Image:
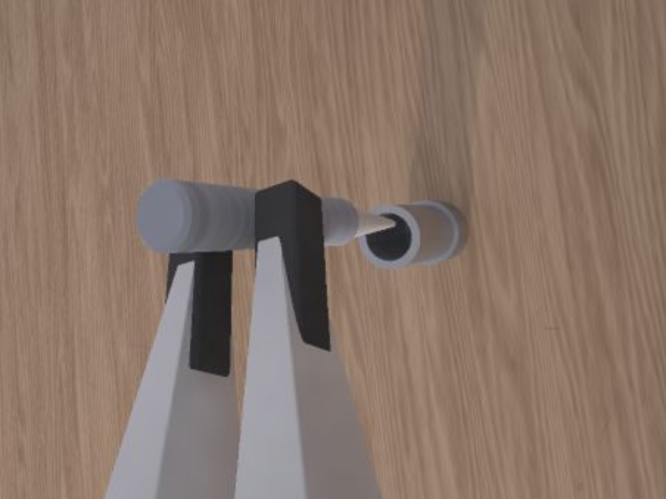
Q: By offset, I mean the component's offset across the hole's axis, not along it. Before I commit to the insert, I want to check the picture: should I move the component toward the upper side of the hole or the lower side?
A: Move it toward the lower side in the picture.

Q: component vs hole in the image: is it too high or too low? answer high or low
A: high

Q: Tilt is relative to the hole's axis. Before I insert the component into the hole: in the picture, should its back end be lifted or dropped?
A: Dropped

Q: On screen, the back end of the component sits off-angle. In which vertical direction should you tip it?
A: Down

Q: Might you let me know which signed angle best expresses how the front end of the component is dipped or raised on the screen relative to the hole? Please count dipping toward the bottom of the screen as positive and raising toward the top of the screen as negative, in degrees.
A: +2°

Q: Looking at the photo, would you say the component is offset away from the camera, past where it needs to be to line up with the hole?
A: No
